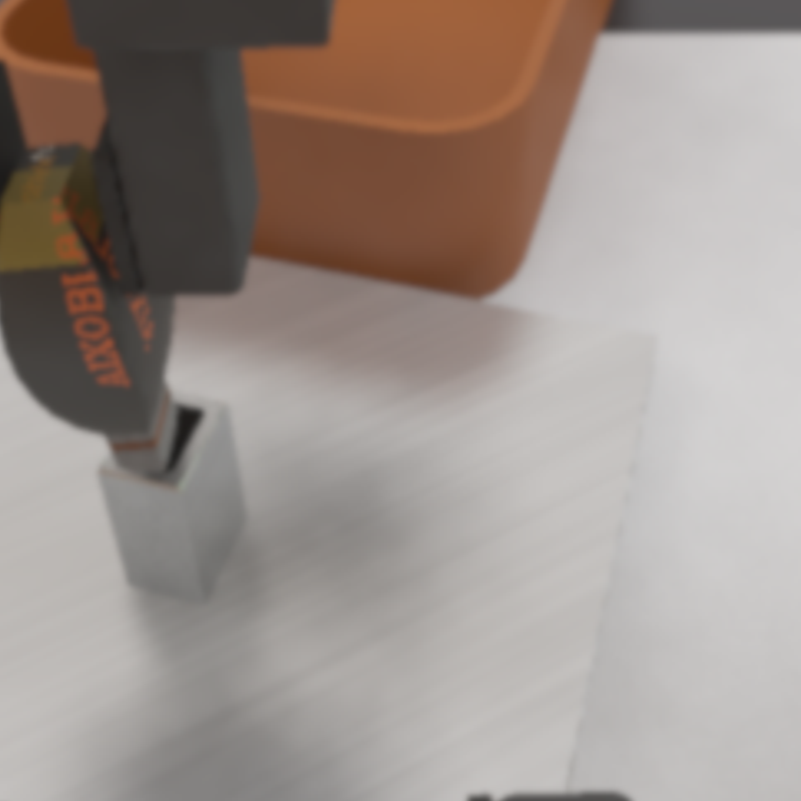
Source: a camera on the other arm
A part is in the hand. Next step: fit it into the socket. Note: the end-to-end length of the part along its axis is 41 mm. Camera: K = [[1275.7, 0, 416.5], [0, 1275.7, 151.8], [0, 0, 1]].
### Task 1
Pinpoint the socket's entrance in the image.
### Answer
[163, 435]
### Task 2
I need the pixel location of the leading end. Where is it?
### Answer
[152, 450]
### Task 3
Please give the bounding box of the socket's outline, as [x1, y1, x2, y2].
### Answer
[119, 398, 206, 473]
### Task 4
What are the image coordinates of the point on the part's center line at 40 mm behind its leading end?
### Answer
[45, 181]
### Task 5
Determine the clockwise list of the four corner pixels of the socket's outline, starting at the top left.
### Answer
[156, 398], [206, 410], [171, 473], [119, 460]
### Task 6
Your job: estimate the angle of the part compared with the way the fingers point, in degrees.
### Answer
7°
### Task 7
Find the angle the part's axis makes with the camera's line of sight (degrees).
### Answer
45°
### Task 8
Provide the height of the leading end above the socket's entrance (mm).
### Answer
1.6 mm
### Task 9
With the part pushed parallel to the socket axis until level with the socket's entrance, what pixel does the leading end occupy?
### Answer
[155, 459]
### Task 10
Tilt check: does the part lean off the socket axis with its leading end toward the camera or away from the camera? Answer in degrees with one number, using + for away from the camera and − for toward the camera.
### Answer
-4
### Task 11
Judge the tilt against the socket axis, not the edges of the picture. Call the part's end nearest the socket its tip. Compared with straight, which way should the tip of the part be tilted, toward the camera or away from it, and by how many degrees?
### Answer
Away from the camera, 4°
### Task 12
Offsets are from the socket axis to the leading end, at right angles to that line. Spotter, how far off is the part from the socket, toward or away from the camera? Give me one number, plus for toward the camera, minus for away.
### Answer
+3.4 mm
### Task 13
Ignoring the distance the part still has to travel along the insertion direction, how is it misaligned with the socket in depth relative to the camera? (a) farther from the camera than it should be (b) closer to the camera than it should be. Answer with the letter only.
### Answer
b
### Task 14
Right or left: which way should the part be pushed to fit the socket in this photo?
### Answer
It should be pushed to the right.
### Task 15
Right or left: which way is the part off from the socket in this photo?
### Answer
It's off to the left.
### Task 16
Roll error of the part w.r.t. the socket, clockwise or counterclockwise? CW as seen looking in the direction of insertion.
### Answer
counterclockwise
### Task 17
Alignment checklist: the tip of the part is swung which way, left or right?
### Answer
right
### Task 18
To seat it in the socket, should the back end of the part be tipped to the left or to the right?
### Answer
right
